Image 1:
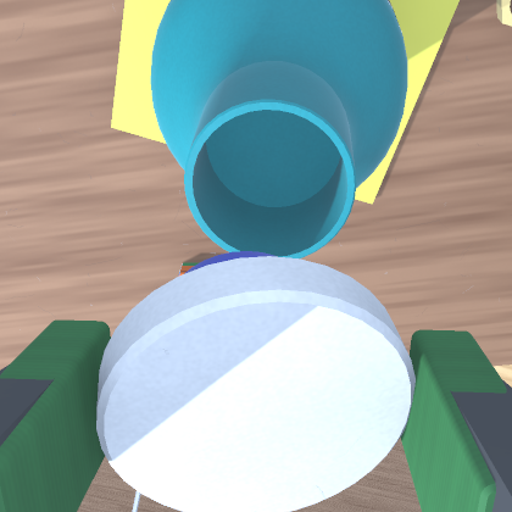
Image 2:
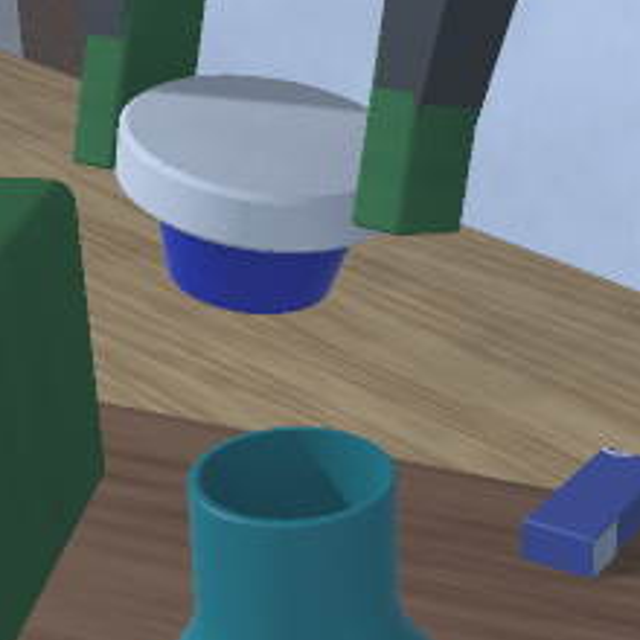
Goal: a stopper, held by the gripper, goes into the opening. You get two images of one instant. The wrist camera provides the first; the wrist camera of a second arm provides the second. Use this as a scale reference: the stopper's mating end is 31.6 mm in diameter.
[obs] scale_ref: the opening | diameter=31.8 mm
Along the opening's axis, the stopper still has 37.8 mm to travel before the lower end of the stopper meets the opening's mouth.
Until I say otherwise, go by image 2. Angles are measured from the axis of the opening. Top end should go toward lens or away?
away
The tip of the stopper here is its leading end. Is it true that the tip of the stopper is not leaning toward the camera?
Yes
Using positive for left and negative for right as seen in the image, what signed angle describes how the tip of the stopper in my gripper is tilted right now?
8.4°
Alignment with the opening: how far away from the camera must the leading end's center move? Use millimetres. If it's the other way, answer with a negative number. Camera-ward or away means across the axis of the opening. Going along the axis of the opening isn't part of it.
+2
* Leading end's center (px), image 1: (241, 319)
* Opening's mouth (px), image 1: (269, 189)
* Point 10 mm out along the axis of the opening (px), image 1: (267, 212)
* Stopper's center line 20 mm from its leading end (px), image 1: (257, 404)
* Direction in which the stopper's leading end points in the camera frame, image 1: [-0.16, -0.68, 0.72]
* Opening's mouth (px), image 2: (293, 472)
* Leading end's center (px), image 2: (250, 272)
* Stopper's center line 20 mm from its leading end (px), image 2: (264, 159)
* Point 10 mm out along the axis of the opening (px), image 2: (291, 420)
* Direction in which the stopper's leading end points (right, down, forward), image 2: [-0.20, 0.85, 0.50]
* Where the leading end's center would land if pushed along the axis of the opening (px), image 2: (259, 480)
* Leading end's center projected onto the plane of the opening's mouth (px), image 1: (254, 211)
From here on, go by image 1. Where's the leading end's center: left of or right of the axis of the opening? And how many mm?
Left, 3 mm
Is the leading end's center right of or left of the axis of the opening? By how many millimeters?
Left, 3 mm
